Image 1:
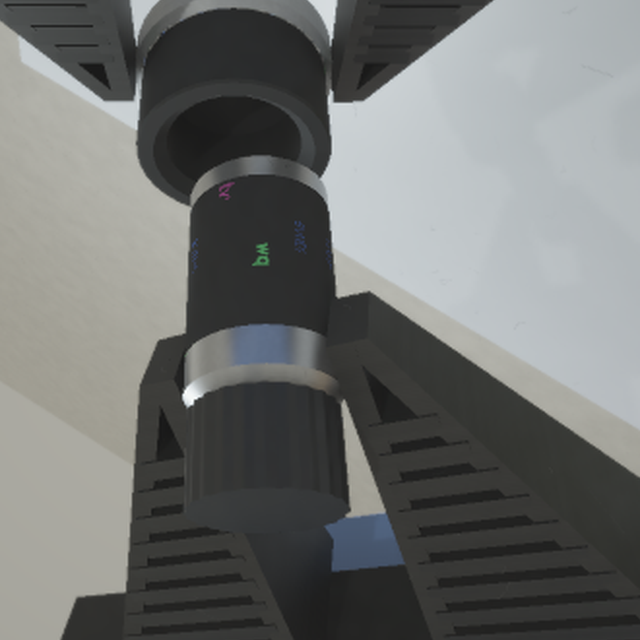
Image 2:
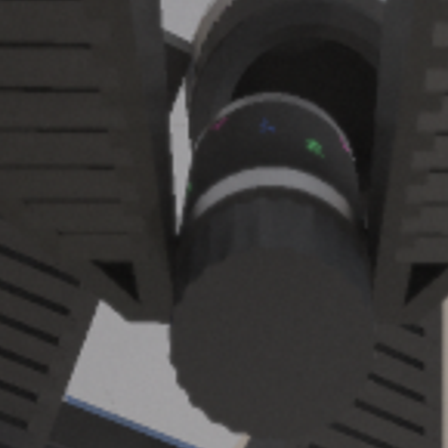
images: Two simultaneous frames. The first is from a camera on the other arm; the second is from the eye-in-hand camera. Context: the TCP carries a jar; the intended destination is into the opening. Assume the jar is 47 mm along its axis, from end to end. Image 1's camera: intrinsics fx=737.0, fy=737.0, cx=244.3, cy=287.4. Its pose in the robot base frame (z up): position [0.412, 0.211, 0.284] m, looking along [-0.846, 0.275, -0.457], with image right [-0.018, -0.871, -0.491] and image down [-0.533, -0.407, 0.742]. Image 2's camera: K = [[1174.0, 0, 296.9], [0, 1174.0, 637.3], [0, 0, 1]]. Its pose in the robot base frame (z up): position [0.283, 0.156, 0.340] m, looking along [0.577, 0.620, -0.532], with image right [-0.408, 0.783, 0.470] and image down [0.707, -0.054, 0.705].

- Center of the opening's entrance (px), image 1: (234, 155)
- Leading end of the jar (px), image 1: (258, 192)
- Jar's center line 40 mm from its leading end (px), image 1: (265, 452)
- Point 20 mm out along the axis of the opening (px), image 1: (234, 258)
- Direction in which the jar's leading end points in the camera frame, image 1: [-0.01, -0.85, 0.53]
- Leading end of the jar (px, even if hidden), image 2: (272, 175)
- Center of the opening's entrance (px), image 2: (310, 134)
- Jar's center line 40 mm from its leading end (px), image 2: (272, 315)
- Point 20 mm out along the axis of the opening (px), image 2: (314, 187)
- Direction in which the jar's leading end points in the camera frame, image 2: [-0.02, -0.64, 0.77]
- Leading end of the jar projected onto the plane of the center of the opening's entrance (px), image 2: (272, 148)
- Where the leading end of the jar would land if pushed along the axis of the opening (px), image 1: (257, 139)
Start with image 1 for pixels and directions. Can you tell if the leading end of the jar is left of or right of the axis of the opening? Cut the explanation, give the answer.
Right
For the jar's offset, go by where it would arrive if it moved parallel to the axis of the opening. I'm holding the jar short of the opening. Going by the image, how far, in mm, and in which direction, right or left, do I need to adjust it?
3.7 mm, left
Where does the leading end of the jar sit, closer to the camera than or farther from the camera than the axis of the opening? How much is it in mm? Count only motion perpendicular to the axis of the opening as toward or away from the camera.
Closer, 3.6 mm
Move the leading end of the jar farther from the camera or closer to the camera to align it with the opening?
Farther
